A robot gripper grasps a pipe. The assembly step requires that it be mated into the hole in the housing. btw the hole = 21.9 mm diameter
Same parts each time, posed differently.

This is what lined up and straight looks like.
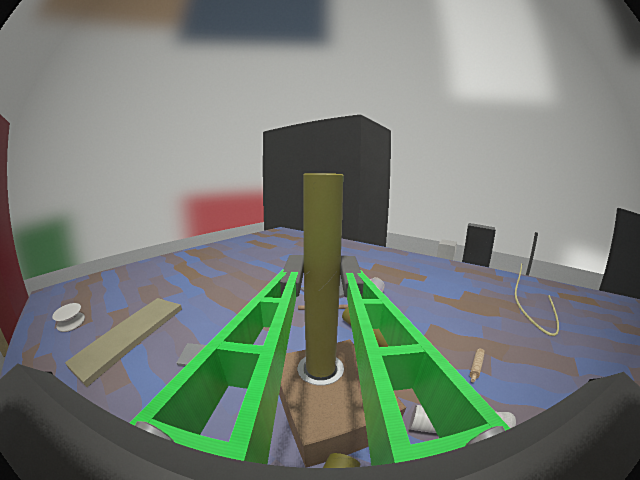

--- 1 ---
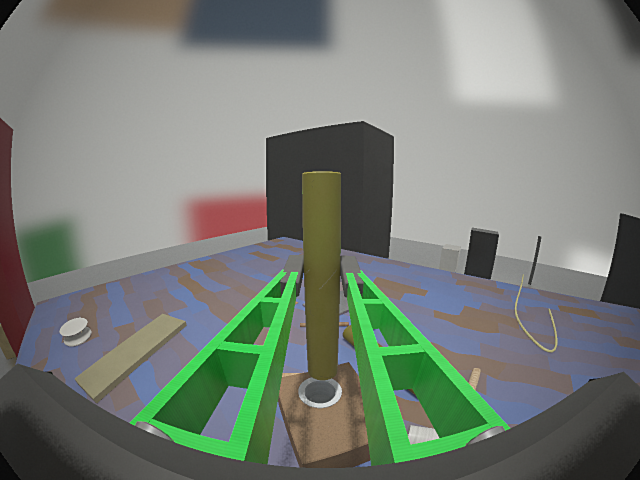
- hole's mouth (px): (320, 390)
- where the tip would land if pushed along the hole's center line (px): (322, 391)

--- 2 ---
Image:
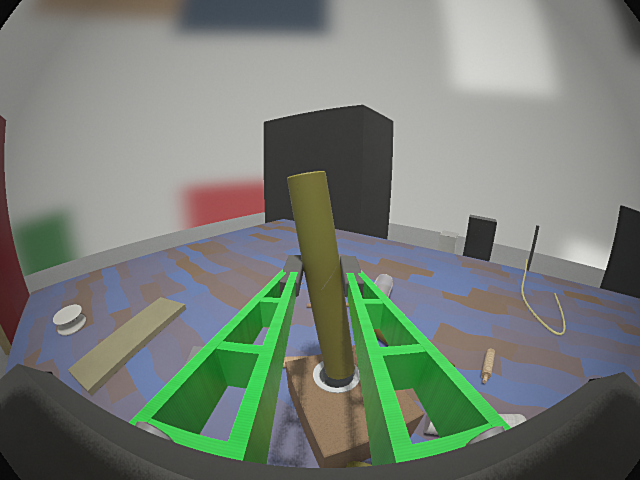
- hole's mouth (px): (336, 374)
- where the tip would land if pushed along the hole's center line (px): (339, 371)

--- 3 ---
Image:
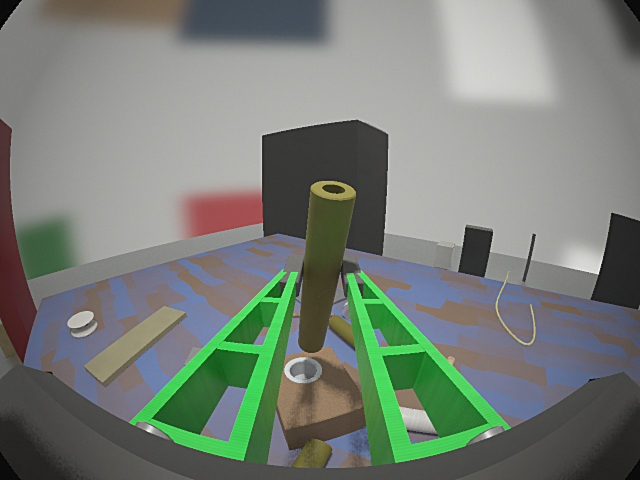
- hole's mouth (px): (303, 369)
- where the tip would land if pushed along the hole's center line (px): (311, 369)
